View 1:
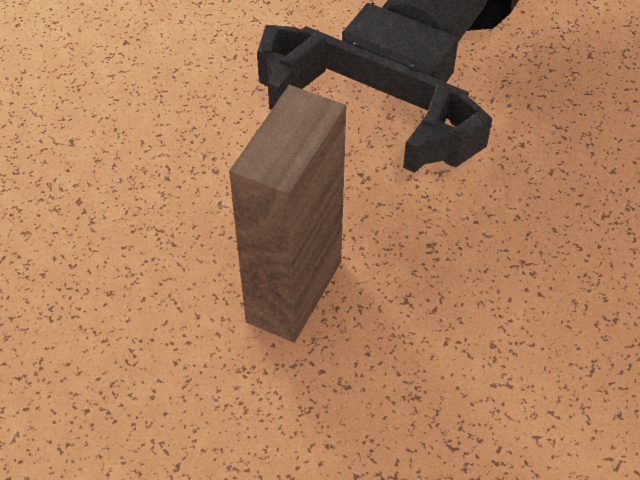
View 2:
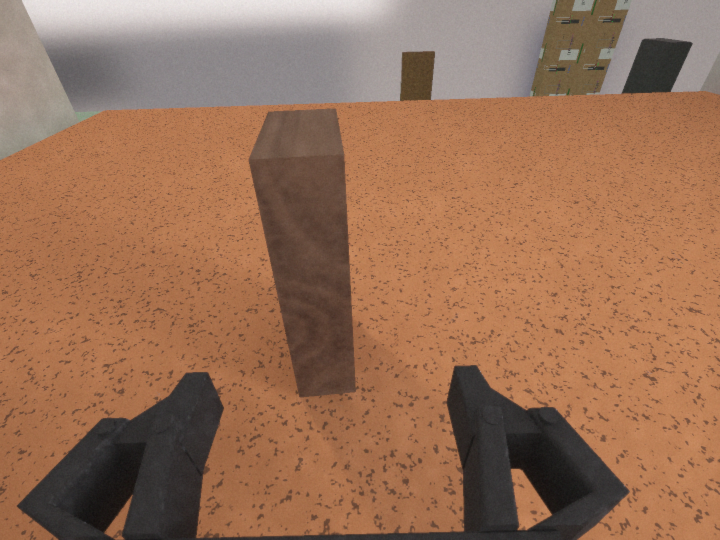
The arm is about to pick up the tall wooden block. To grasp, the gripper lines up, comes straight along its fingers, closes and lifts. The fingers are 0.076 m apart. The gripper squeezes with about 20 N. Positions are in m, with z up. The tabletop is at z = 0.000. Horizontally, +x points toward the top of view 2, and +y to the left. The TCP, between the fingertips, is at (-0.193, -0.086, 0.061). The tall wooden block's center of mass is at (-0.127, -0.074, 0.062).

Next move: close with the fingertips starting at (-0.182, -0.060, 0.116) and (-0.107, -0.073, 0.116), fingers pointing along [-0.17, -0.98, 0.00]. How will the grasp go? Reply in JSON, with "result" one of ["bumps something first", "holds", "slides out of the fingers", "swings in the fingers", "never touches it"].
{"result": "bumps something first"}
